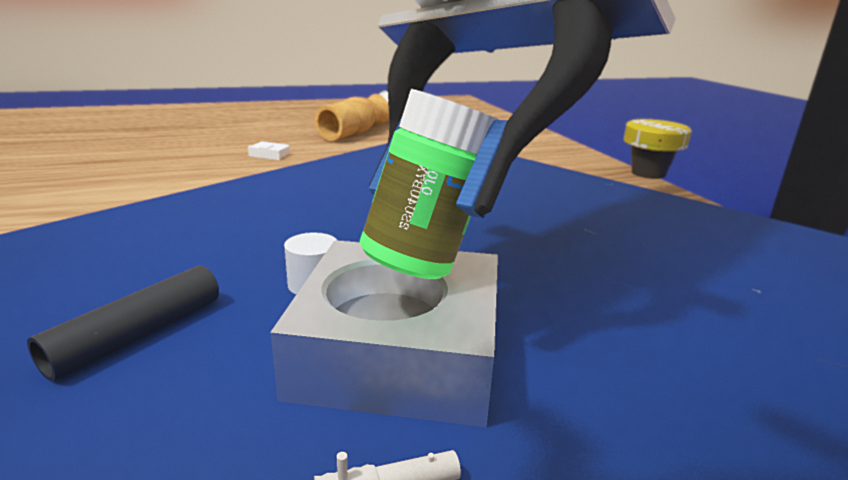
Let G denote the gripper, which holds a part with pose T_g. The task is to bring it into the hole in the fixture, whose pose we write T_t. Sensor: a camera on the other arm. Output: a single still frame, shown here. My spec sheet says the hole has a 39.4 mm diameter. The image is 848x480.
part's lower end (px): [403, 261]
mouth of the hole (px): [385, 286]
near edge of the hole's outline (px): [383, 317]
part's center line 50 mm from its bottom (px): [452, 118]
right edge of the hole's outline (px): [443, 287]
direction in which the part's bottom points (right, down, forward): [-0.32, 0.92, 0.23]
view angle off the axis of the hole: 61 degrees
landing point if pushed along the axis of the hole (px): [403, 279]
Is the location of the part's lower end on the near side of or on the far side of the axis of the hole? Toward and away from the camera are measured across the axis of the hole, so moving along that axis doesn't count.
far side
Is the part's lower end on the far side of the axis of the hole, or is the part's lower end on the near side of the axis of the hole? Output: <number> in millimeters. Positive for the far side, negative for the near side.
+5.4
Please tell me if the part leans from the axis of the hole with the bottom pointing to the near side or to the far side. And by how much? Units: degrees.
near side, 11 degrees
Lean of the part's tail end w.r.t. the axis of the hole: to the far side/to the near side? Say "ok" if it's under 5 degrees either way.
far side
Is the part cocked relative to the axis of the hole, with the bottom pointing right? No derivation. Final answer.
no
